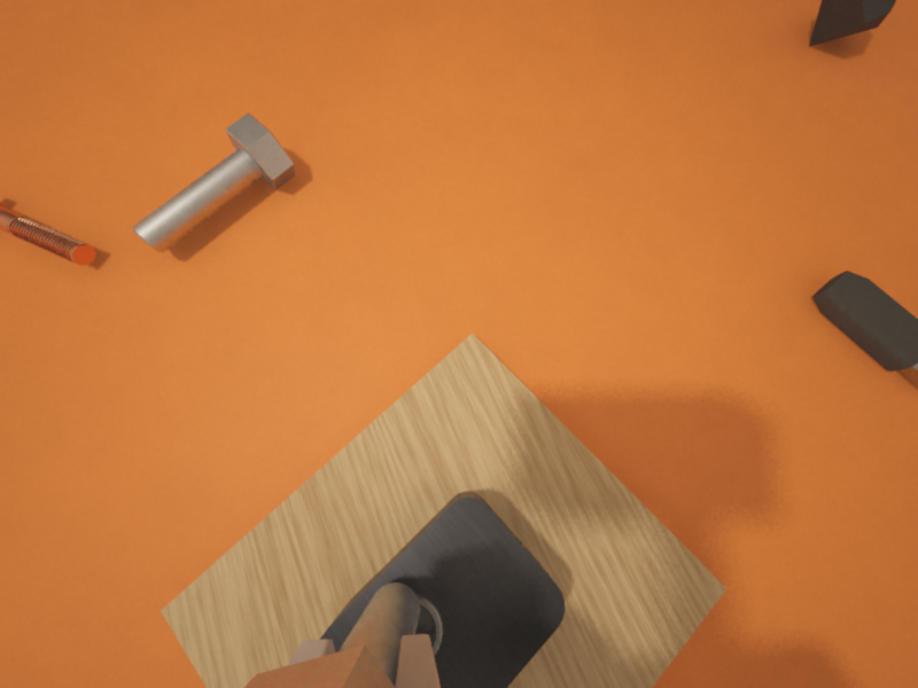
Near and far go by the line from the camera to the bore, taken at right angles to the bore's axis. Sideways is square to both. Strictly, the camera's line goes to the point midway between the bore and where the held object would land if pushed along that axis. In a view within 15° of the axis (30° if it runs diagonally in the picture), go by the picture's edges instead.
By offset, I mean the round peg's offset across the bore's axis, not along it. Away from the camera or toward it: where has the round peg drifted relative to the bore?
Toward it
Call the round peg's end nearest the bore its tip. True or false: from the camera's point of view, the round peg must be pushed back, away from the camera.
True
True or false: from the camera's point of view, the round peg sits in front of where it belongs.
True
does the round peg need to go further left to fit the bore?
no
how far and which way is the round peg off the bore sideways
4.8 mm left
